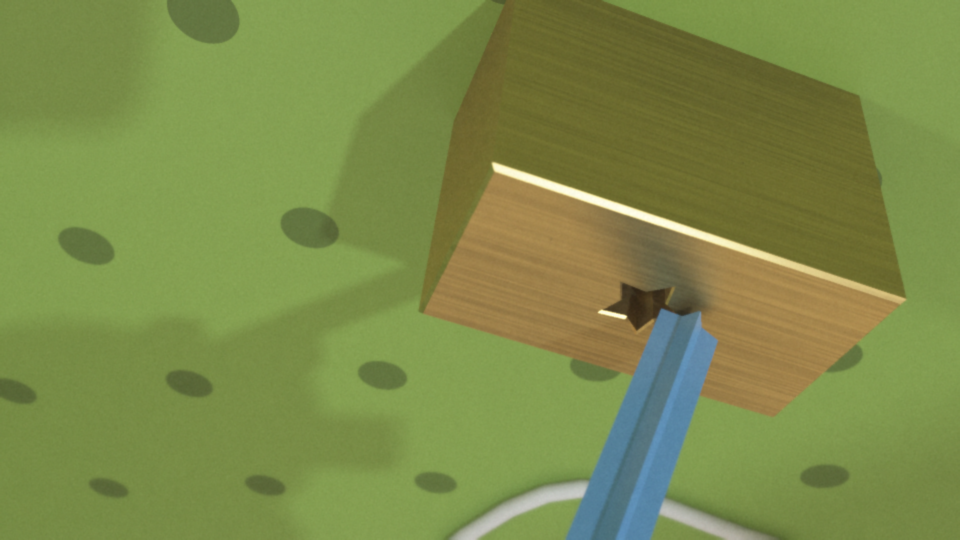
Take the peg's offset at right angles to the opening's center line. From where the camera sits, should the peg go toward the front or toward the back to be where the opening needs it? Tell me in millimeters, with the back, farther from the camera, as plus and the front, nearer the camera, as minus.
-2.6 mm
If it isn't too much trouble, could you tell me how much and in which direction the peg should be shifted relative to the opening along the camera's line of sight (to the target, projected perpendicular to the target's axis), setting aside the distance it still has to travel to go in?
2.6 mm toward the camera
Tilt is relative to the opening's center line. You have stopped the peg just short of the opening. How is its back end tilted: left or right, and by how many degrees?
Left, 16°
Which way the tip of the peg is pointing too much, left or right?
It points too much to the right.
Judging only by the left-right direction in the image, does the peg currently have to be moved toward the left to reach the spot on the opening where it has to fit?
Yes
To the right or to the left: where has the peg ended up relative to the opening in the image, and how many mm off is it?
To the right, 5.1 mm
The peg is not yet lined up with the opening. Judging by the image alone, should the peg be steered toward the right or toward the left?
Toward the left
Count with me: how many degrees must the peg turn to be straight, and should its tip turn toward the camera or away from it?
10 degrees, toward the camera.
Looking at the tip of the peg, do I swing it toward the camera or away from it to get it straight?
Toward
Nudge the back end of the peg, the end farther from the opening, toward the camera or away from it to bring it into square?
Away from it
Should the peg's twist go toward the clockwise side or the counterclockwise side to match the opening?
clockwise
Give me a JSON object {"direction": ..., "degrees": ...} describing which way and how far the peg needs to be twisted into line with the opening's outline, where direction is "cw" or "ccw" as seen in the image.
{"direction": "cw", "degrees": 20}
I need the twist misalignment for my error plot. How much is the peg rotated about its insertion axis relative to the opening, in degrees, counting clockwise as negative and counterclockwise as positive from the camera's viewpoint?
20°
